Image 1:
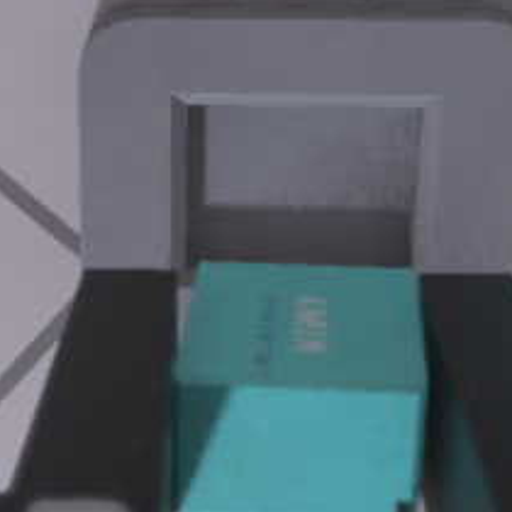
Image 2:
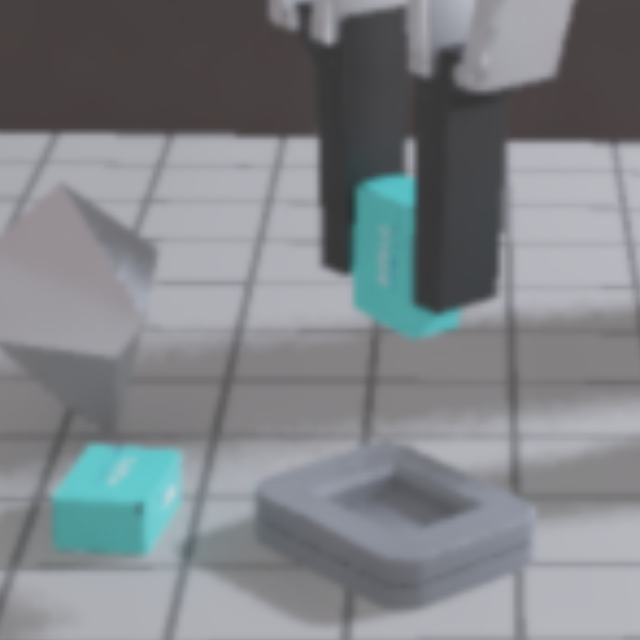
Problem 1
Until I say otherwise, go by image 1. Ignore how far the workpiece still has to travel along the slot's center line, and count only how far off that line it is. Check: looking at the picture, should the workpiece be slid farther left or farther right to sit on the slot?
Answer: Farther right
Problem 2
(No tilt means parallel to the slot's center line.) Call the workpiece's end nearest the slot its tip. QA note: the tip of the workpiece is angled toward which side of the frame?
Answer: Right
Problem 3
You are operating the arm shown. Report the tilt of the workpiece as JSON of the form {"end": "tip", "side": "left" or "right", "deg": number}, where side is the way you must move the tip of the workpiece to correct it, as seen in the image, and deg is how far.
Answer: {"end": "tip", "side": "left", "deg": 4}
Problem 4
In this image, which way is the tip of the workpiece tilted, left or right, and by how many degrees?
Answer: Right, 4 degrees
